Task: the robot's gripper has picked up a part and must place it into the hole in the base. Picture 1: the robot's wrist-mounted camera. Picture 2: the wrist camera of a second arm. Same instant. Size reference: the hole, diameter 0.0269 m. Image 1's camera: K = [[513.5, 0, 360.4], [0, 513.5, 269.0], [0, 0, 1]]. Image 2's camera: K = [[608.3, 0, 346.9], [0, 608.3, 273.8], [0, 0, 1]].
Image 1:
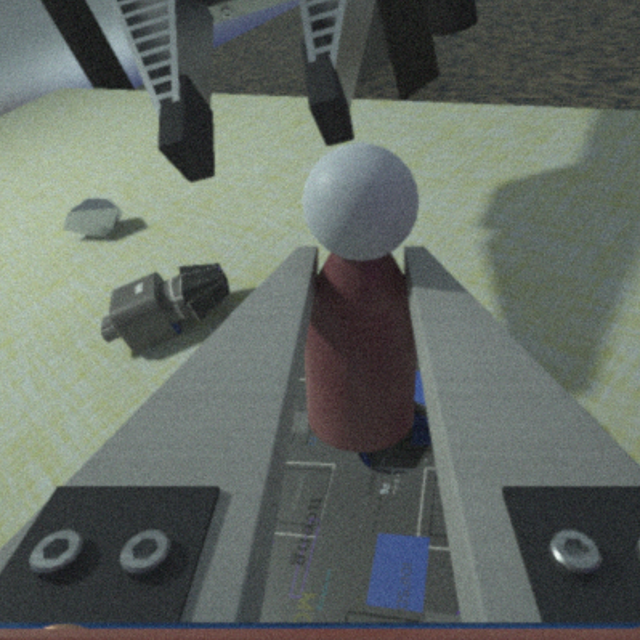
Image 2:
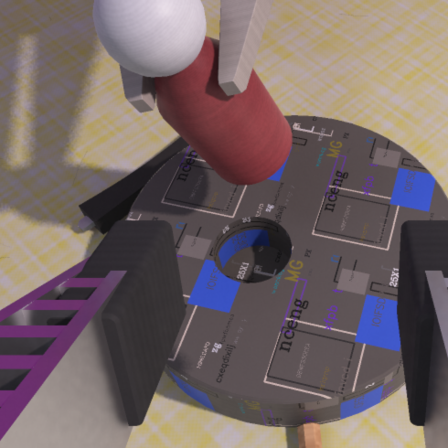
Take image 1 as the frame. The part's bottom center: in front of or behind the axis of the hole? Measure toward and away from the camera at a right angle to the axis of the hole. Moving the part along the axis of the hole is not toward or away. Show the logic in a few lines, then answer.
Image 1: bottom at [360, 414], hole at [396, 434]
Image 2: bottom at [251, 146], hole at [252, 248]
Let g be the gap along the axis, d the offset away from image 1's camera, and s the offset to the right in image 1
s ≈ -6.8 mm
In image 1 it looks 7.8 mm out along the axis: 0.59 g + 0.81 d + 0.03 s = 7.8
In image 2 it looks 30.6 mm out along the axis: 0.56 g - 0.83 d - 0.04 s = 30.6
Solving: g = 33.1 mm, d = -14.2 mm
So: in front
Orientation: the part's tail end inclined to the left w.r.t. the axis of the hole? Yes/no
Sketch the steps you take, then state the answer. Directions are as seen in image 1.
Bottom at [360, 414]
50 mm back along its center line: [360, 228]
If it were straight, that would be at [289, 261]
The difference has a component of 79.5 px to the right
At about 4.93 px/mm, that's 79.5 / 4.93 = 16.1 mm
Its tail end leans asin(16.1 / 50) = 19° that way, so its bottom points to the left
So: no
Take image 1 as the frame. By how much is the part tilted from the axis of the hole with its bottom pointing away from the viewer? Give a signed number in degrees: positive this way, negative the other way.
-7
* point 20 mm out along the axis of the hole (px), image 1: [379, 395]
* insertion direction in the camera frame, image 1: [0.28, 0.76, 0.59]
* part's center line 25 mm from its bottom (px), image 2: [214, 99]
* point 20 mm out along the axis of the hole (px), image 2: [245, 213]
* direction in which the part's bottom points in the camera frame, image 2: [0.26, 0.31, 0.92]
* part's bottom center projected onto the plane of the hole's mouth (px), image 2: [262, 211]
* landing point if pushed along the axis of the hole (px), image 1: [392, 482]
